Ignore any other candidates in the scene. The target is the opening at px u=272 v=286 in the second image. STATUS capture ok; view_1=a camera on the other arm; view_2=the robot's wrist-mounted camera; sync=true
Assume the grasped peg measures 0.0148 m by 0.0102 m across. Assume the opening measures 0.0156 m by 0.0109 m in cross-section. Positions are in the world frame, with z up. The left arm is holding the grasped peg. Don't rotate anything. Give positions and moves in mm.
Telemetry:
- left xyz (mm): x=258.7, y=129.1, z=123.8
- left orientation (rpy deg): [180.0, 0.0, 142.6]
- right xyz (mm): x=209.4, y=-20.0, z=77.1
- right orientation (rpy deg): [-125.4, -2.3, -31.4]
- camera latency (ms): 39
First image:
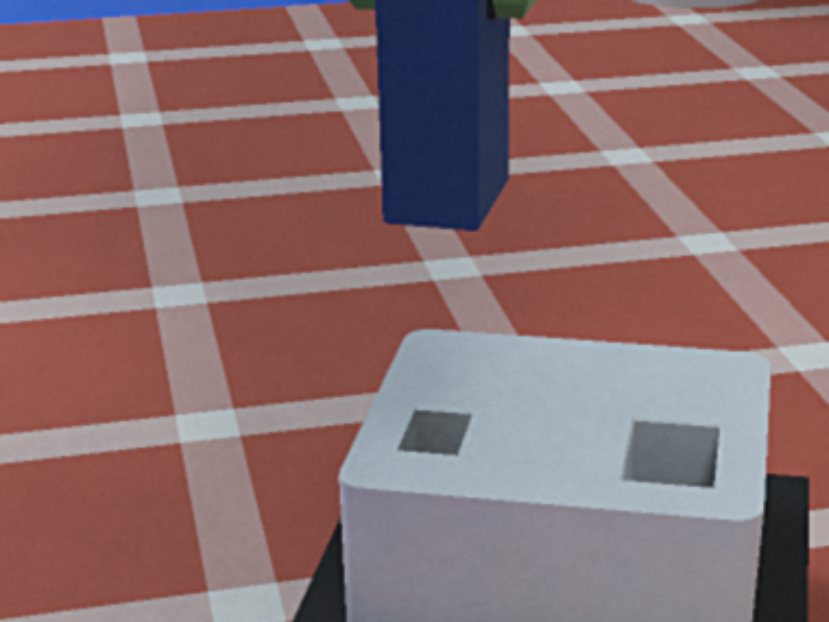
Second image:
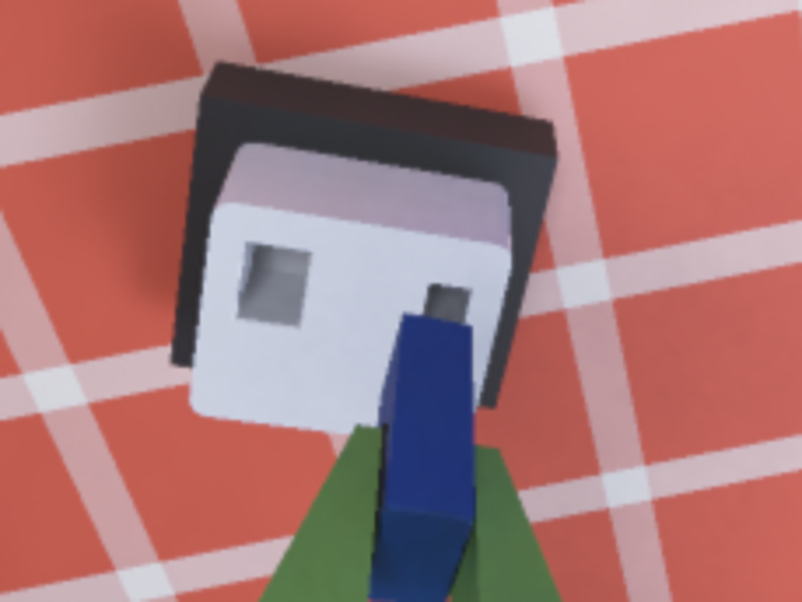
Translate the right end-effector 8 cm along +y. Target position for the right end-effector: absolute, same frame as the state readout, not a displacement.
x=209.4, y=60.0, z=77.1
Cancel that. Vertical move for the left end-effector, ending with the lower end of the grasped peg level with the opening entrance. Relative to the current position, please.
x=0.0, y=0.0, z=-36.3
